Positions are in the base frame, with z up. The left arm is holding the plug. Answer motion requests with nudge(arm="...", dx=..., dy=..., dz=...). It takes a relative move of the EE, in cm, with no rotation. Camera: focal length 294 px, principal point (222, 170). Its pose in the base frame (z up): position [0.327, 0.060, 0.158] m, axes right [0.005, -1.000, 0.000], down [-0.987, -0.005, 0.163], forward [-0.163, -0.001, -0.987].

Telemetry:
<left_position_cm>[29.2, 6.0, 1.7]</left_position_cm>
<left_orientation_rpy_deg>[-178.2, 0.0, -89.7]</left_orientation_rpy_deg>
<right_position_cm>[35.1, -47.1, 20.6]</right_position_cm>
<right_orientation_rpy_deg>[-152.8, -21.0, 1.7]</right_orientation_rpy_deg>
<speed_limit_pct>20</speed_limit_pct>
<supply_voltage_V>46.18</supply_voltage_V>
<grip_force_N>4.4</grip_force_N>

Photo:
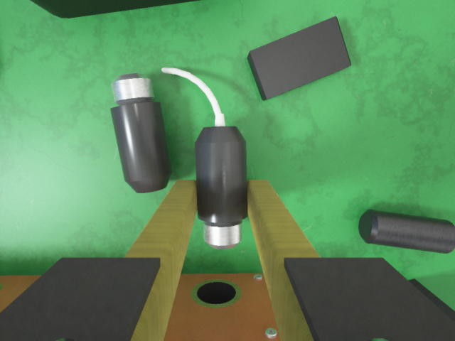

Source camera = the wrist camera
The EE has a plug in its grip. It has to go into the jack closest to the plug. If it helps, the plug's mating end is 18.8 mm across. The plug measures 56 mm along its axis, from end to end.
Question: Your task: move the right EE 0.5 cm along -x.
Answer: nudge(arm="right", dx=-0.5, dy=0.0, dz=0.0)

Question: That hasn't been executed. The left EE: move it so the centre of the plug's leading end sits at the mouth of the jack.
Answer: nudge(arm="left", dx=-2.5, dy=0.3, dz=0.0)
